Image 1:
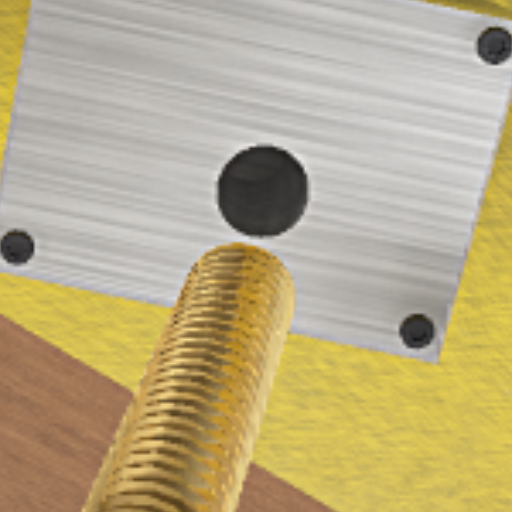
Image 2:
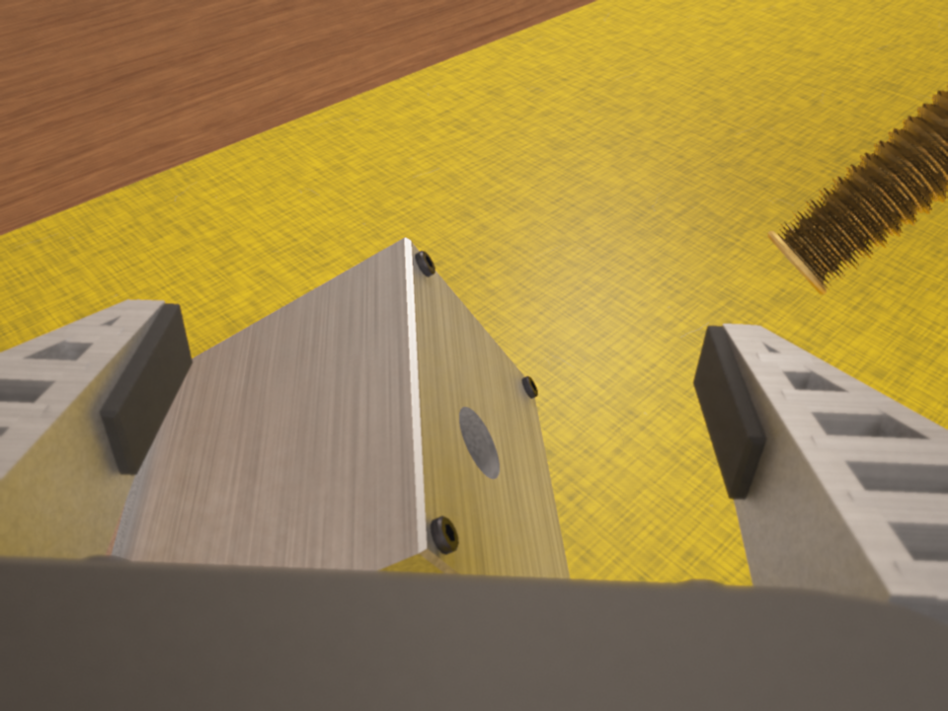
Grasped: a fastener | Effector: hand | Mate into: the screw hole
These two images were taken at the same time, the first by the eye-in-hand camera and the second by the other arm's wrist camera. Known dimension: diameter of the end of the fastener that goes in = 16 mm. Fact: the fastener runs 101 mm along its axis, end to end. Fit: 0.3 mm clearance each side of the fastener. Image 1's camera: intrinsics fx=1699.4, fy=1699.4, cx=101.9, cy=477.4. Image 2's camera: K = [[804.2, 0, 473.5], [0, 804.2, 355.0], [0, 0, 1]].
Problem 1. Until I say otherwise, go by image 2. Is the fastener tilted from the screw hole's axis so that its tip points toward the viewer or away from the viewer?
Away

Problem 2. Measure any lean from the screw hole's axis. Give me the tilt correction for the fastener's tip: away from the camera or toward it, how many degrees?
Toward the camera, 4°

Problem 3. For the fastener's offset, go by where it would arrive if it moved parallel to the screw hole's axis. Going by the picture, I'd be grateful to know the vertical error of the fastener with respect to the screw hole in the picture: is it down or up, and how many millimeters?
Up, 6 mm

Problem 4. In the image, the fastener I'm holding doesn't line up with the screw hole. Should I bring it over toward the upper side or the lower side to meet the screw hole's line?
lower

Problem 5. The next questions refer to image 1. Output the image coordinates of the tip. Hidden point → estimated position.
[240, 292]

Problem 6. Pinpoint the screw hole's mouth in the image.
[262, 192]

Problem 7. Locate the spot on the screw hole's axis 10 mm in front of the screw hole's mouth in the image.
[264, 202]

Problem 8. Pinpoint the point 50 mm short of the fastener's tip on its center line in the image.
[174, 473]

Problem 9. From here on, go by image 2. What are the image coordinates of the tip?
[793, 265]

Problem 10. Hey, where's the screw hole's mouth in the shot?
[479, 442]

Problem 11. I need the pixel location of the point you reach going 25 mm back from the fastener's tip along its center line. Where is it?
[911, 170]

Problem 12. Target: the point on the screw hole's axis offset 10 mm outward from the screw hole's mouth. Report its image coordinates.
[521, 423]

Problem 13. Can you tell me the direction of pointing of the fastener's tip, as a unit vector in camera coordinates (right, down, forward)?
[-0.69, 0.63, 0.35]

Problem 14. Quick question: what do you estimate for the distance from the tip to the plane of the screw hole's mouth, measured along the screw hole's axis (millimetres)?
71 mm

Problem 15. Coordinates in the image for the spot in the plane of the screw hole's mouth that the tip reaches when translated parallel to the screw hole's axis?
[470, 417]

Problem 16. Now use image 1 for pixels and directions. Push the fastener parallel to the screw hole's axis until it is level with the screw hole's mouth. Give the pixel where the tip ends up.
[231, 201]

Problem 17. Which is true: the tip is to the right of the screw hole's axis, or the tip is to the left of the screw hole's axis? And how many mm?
Left, 6 mm

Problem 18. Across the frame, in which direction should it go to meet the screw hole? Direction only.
right
